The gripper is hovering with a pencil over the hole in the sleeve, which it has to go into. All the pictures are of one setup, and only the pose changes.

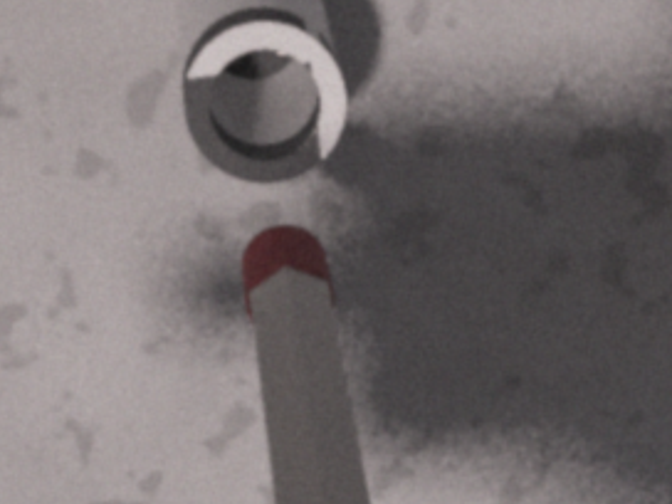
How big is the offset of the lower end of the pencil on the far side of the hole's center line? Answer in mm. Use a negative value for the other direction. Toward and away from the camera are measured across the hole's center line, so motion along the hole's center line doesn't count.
14.0

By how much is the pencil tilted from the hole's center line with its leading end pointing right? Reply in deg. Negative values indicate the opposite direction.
0

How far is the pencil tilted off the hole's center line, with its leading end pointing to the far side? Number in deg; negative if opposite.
0

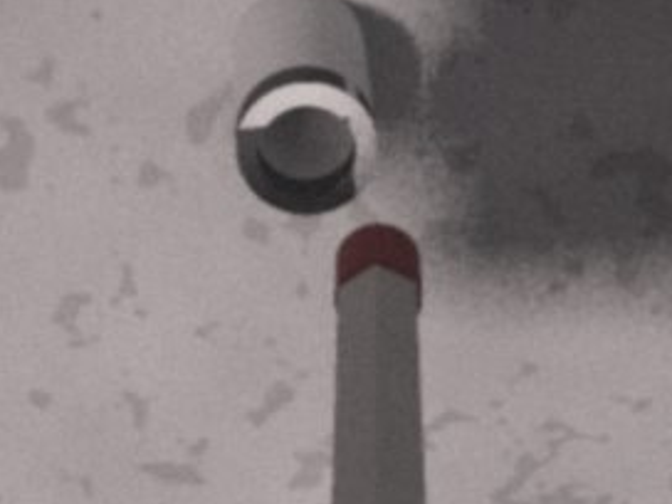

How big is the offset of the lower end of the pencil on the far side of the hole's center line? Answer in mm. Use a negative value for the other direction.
-0.7

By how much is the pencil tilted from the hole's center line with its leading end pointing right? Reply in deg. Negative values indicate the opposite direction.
4

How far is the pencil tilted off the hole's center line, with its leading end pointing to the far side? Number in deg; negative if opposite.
5
